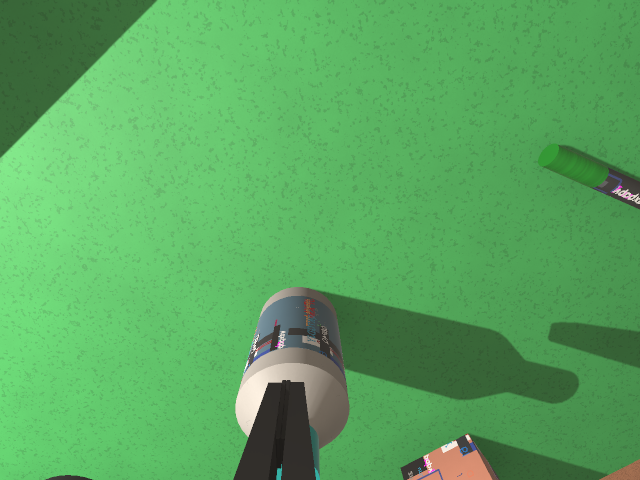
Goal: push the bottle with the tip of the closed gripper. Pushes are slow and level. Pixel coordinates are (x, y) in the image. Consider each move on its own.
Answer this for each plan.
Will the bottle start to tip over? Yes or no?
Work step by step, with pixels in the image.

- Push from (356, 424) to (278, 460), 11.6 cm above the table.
Center of mass: (295, 365)
The push is 11.6 cm up, and the edge of the base is 3.1 cm past the center of mass.
Tipping takes table friction over about 0.3, and most tables have more.
Answer: Yes

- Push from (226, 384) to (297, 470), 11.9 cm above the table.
Center of mass: (295, 365)
The push is 11.9 cm up, and the edge of the base is 3.1 cm past the center of mass.
Tipping takes table friction over about 0.3, and most tables have more.
Answer: Yes
